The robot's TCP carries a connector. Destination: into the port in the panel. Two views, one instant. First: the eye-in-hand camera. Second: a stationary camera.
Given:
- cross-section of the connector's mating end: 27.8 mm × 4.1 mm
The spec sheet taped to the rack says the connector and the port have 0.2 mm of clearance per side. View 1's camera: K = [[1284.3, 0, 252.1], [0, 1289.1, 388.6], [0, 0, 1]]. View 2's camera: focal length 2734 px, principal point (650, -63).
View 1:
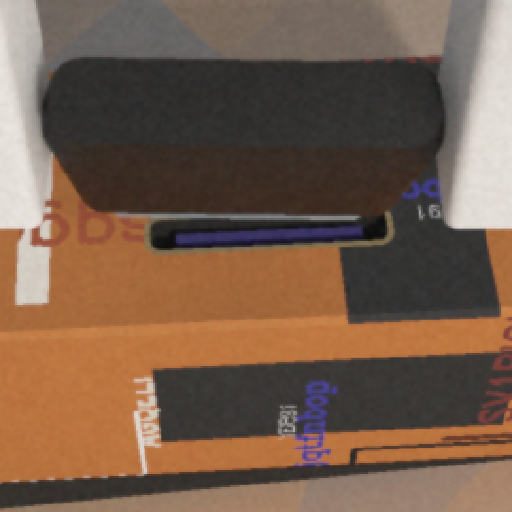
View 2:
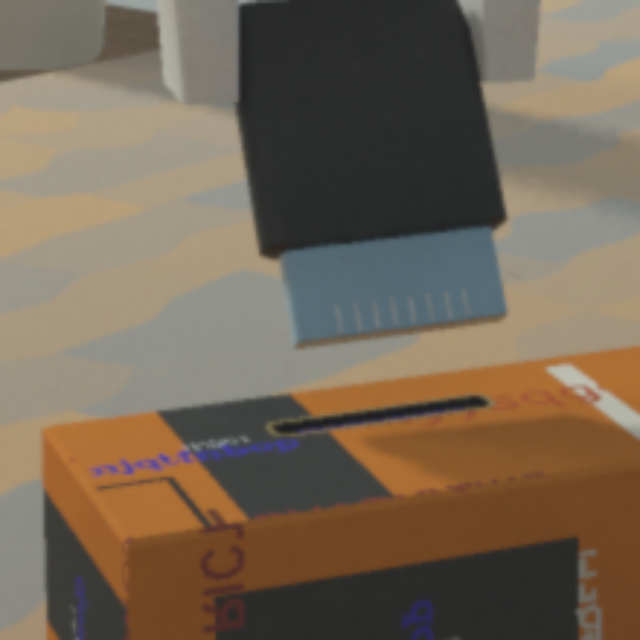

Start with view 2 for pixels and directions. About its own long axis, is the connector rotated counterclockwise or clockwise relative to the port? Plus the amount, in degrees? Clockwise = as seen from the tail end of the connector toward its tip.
clockwise, 3°

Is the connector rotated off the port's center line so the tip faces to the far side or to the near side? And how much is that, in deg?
near side, 29°

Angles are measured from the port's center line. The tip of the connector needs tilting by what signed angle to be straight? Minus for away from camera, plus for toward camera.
-29°

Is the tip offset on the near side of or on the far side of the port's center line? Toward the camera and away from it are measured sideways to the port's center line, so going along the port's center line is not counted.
far side

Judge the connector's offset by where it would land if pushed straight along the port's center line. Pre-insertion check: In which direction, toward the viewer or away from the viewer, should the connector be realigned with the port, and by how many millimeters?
Toward the viewer, 4 mm

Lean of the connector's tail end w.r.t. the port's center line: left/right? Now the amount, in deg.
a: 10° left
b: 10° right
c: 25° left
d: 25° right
a

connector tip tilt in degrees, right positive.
10

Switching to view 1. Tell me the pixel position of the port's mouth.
(269, 230)

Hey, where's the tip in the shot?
(237, 200)

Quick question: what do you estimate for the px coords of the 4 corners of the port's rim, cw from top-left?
(150, 220), (385, 209), (389, 239), (150, 251)

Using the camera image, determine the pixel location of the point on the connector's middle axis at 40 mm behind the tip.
(244, 117)

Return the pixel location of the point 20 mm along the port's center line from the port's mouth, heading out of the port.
(271, 110)

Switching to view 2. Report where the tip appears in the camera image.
(402, 332)

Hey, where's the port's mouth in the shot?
(382, 415)

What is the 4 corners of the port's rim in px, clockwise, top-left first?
(268, 424), (479, 395), (493, 405), (279, 436)

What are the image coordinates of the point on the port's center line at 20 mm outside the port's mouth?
(381, 261)

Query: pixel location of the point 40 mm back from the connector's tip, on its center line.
(349, 35)

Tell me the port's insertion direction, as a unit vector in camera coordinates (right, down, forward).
[-0.01, 0.99, 0.16]

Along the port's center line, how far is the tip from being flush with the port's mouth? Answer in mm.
9 mm

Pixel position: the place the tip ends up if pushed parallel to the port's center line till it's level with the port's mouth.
(402, 403)

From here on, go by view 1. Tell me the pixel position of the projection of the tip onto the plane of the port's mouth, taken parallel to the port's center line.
(237, 252)

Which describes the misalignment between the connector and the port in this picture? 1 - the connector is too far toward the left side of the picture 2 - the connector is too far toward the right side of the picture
1

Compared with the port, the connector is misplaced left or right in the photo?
Left
